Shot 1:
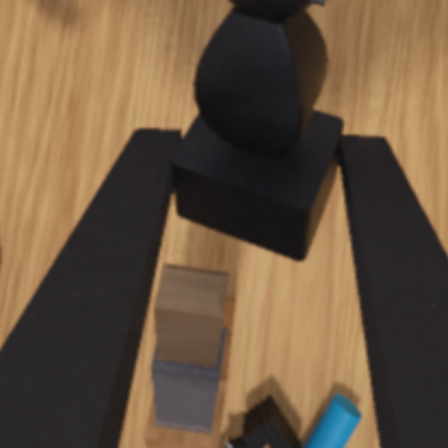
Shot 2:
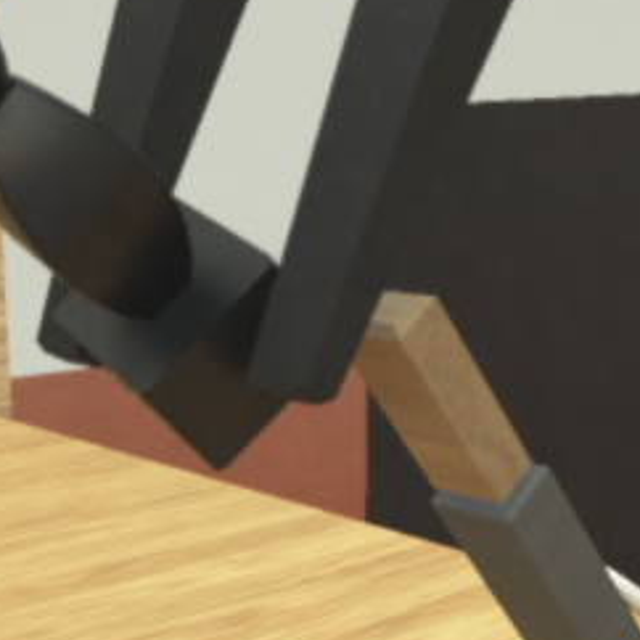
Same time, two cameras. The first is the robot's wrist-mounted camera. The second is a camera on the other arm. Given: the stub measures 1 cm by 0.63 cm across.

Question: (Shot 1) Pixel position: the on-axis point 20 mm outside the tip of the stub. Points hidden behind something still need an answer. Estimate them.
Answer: (196, 224)
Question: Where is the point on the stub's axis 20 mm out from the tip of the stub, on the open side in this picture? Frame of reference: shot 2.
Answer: (278, 145)
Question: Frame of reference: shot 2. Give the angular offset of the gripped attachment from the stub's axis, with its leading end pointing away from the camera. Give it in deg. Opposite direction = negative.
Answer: 8
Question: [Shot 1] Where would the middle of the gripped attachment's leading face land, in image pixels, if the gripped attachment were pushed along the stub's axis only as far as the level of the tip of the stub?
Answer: (256, 204)
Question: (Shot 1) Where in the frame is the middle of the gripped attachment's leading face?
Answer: (258, 193)
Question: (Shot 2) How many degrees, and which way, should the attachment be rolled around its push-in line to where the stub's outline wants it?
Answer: 16° counterclockwise.
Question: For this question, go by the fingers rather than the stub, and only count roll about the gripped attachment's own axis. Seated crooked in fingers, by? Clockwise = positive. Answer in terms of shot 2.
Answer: +20°
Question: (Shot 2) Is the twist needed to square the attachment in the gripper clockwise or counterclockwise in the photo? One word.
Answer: counterclockwise
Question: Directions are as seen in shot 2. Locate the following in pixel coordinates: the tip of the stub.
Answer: (377, 306)
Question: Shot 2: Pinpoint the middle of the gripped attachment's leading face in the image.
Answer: (230, 369)
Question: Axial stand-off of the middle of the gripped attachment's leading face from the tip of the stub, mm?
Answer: 3.5 mm
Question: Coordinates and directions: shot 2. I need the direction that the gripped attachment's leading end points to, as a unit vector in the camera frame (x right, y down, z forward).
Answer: [0.49, 0.56, 0.67]
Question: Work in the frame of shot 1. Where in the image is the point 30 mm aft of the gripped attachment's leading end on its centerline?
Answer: (263, 48)
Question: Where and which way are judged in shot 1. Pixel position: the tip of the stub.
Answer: (193, 286)
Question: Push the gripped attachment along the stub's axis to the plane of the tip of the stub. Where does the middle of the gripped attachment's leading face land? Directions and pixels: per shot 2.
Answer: (248, 394)
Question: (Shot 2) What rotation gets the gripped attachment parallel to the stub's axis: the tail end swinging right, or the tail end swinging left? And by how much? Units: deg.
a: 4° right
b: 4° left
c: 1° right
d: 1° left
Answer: a
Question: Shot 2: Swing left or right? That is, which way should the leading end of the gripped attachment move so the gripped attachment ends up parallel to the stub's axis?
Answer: Left
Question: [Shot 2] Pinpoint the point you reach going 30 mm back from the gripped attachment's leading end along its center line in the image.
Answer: (35, 156)
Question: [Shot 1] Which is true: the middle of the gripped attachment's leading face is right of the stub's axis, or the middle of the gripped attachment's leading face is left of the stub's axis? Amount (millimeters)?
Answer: Right, 7.8 mm
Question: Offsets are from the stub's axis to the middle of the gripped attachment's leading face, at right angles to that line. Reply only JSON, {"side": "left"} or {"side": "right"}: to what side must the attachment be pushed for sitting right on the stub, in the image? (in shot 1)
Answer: {"side": "left"}
